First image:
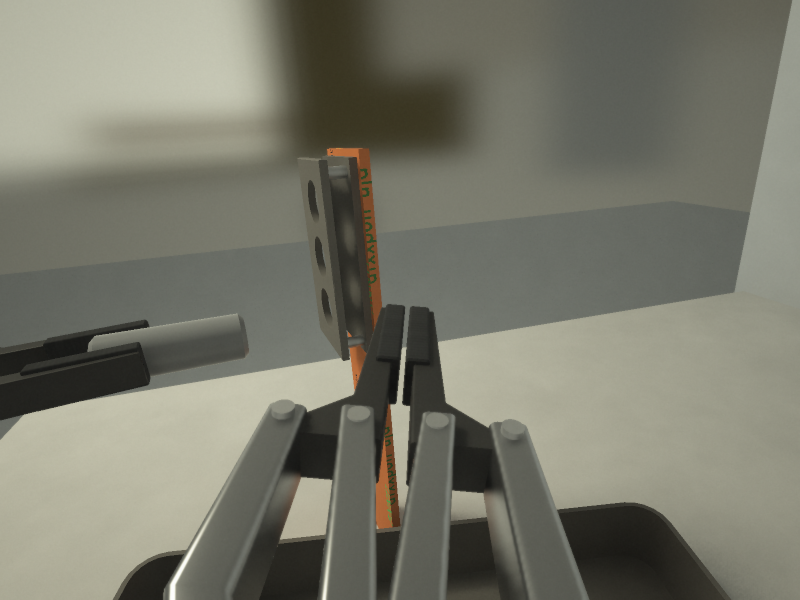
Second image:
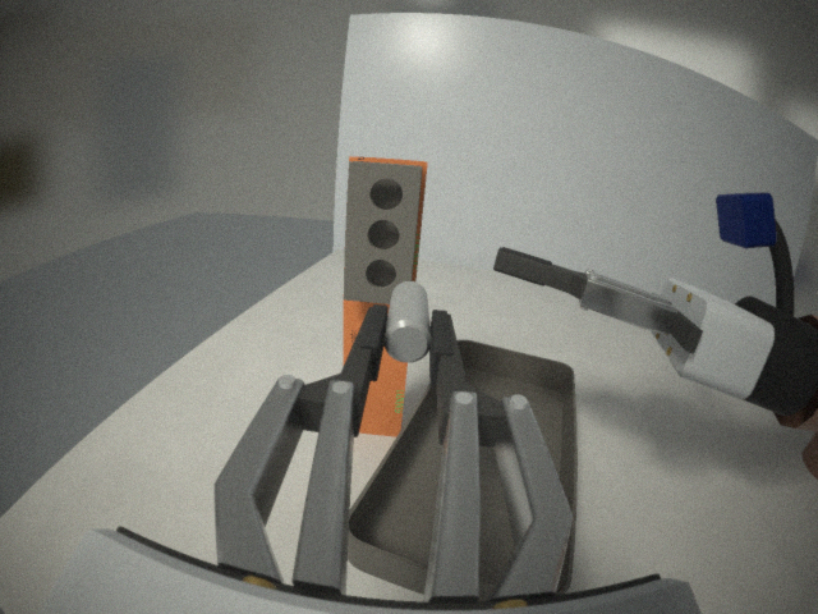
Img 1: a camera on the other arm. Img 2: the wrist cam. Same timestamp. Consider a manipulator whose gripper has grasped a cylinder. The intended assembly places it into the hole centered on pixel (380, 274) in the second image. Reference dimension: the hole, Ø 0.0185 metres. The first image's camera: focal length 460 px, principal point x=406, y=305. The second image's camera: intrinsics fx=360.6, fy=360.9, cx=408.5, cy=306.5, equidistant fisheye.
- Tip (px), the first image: x=245, y=335
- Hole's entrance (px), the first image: x=326, y=307
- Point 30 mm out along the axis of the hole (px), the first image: x=259, y=321
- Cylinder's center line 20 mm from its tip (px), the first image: x=190, y=345
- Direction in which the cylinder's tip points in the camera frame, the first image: [0.91, -0.16, 0.38]
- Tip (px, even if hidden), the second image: x=409, y=297
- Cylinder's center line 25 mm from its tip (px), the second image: x=408, y=316
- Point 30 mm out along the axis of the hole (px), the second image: x=374, y=292
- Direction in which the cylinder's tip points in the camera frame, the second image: [0.02, -0.36, 0.93]
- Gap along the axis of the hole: 37.1 mm
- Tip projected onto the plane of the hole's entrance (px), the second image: x=411, y=274
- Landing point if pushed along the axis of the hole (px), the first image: x=337, y=316

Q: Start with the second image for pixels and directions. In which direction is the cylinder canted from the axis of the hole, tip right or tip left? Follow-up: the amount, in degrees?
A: 0 deg

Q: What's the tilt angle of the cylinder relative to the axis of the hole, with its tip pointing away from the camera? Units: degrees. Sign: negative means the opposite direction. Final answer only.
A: 2

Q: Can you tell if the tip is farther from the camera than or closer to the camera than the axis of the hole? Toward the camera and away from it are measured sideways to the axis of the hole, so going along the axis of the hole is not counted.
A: Closer

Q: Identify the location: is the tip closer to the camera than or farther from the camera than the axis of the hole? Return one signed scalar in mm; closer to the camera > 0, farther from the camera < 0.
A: 4.2

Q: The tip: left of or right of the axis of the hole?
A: Right

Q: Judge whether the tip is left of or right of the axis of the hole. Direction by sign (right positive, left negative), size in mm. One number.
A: 17.9
